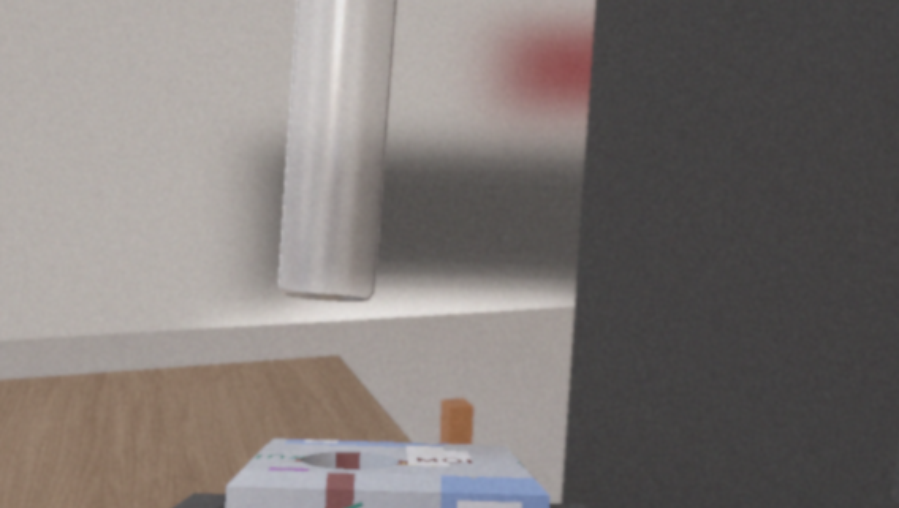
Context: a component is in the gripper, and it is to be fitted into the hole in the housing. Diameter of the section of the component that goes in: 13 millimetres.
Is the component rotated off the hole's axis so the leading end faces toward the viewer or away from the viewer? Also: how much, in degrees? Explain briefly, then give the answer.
If it were straight, the component would be seen about 91° from end-on
It's seen about 85° from end-on
Its back end leans 91 - 85 = 6° toward the viewer, so its leading end points away from the viewer
Answer: Away, 6 degrees
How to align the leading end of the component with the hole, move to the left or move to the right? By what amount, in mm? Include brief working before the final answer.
Leading end at [326, 296], hole at [349, 460]
Gap along the axis ≈ 23.1 mm
Pushed straight in, it lands at [321, 466]
Its miss has a component of 28.4 px to the left
Scale that way ≈ 7.2 px/mm
Offset = 28.4 / 7.2 = 3.9 mm
Answer: Right, 3.9 mm
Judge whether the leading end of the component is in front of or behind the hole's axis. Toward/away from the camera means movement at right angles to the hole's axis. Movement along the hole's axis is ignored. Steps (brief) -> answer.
Leading end at [326, 296], hole at [349, 460]
Gap along the axis ≈ 23.1 mm
Pushed straight in, it lands at [321, 466]
Its miss has a component of 7.2 px toward the viewer
Scale that way ≈ 1.36 px/mm
Offset = 7.2 / 1.36 = 5.3 mm
Answer: In front
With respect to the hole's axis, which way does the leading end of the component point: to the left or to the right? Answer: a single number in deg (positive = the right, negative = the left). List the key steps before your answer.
Leading end at [326, 296]
30 mm back along its center line: [342, 71]
If it were straight, that would be at [332, 77]
The difference has a component of 9.5 px to the right
At about 7.47 px/mm, that's 9.5 / 7.47 = 1.3 mm
Its back end leans asin(1.3 / 30) = 2° that way, so its leading end points to the left
Answer: -2
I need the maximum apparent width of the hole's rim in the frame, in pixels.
98 px
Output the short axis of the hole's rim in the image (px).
18 px
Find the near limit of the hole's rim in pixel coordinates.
[350, 469]
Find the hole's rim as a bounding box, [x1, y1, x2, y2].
[300, 451, 398, 469]
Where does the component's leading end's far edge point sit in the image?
[327, 293]
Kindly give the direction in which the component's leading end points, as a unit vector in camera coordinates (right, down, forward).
[-0.08, 0.99, 0.10]
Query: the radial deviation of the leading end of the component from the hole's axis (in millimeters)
6.6 mm
